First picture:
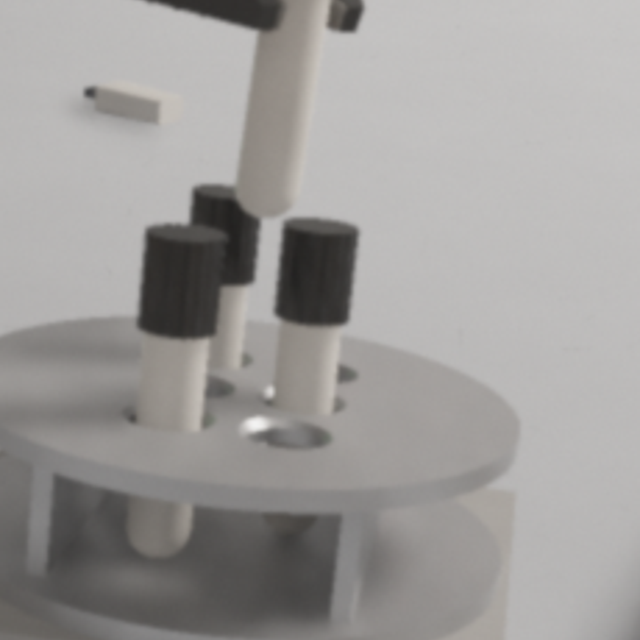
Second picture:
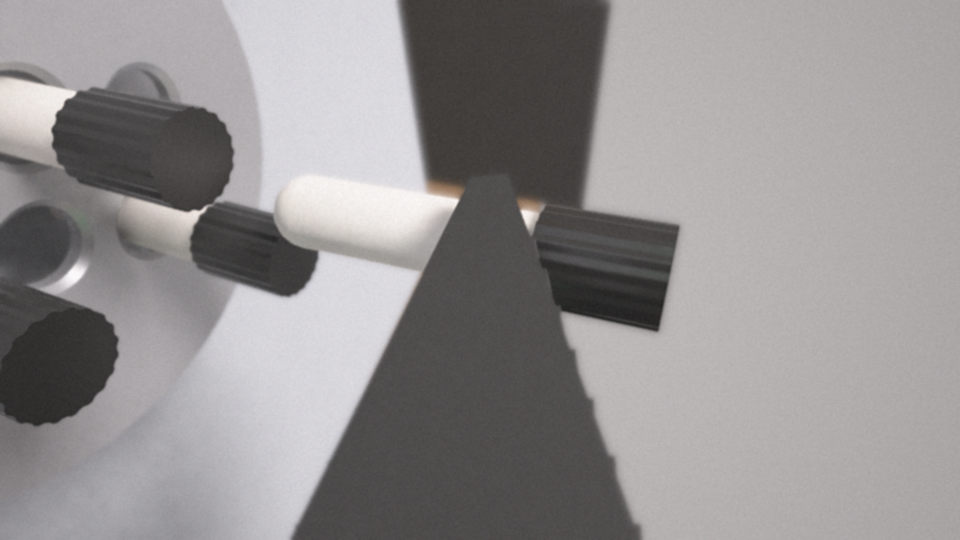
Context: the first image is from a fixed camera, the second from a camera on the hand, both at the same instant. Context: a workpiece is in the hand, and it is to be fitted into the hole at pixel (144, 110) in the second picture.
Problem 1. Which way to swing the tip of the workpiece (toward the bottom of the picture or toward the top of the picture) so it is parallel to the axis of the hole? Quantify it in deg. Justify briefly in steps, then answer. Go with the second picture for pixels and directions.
Tip at [282, 206]
50 mm back along its center line: [656, 276]
If it were straight, that would be at [651, 300]
The difference has a component of 24.4 px toward the top of the picture
At about 8.99 px/mm, that's 24.4 / 8.99 = 2.7 mm
Its back end leans asin(2.7 / 50) = 3° that way, so its tip points toward the bottom of the picture
Final answer: 3 degrees up
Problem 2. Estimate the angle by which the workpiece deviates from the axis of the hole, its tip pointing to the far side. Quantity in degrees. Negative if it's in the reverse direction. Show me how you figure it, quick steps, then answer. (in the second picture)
If it were straight, the workpiece would be seen about 53° from end-on
It's seen about 53° from end-on
Its back end leans 53 - 53 = 0°
Final answer: 0
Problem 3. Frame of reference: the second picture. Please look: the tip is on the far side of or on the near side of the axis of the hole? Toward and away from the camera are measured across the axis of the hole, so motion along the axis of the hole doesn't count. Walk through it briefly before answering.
The second picture: tip at [282, 206], hole at [144, 110]
The first picture: tip at [263, 216], hole at [285, 433]
Let g be the gap along the axis, d the offset away from the second picture's camera, and s the offset downward in the second picture
s ≈ 9.2 mm
In the second picture it looks 17.4 mm out along the axis: 0.66 g + 0.75 d - 0.05 s = 17.4
In the first picture it looks 31.9 mm out along the axis: 0.95 g - 0.28 d + 0.13 s = 31.9
Solving: g = 31.2 mm, d = -3.7 mm
Final answer: Near side
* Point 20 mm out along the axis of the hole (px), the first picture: [299, 305]
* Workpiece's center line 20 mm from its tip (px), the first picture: [282, 86]
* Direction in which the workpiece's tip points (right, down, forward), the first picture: [-0.15, 0.95, 0.27]
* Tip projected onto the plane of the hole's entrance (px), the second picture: [114, 163]
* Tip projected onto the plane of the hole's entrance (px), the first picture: [242, 414]
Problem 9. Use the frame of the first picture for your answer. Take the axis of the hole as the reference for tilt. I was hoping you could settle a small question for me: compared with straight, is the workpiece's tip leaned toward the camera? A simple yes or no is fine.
No
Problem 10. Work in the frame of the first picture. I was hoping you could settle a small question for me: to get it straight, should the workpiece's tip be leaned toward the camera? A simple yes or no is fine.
Yes
